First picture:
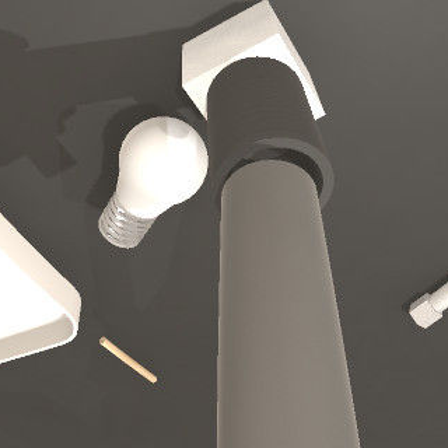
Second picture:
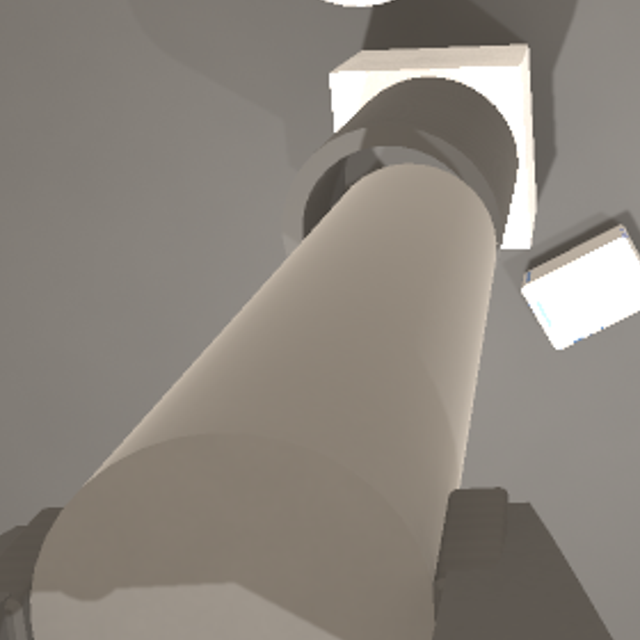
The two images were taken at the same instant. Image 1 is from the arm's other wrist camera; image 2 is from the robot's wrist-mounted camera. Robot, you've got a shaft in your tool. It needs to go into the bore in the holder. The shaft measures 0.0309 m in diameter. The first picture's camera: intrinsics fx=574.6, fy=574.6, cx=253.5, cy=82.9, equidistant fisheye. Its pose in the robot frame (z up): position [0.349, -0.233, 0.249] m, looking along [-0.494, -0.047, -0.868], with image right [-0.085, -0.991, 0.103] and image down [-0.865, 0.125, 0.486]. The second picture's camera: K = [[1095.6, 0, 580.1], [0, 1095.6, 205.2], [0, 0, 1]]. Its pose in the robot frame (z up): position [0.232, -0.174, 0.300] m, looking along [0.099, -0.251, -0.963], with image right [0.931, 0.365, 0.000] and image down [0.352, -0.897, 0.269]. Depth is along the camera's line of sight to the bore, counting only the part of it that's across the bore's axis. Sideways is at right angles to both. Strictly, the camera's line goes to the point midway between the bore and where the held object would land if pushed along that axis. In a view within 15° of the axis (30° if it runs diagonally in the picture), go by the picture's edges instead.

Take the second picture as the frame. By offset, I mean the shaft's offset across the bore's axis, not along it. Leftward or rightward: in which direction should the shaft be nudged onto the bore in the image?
Leftward
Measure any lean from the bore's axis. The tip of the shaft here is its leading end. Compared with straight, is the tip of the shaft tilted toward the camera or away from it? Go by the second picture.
The tip is tilted 4° away from the camera.
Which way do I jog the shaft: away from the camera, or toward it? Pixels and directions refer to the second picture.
away
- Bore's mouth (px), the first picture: (273,188)
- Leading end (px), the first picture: (269,197)
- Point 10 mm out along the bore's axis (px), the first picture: (277,207)
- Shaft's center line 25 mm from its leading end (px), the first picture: (273,253)
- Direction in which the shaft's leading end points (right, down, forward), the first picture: [-0.03, -0.49, 0.87]
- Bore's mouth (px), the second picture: (392,233)
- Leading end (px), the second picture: (412,246)
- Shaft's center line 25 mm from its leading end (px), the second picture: (394,284)
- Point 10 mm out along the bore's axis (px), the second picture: (383,249)
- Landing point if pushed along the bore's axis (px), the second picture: (419,230)
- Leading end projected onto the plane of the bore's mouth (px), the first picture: (265,178)
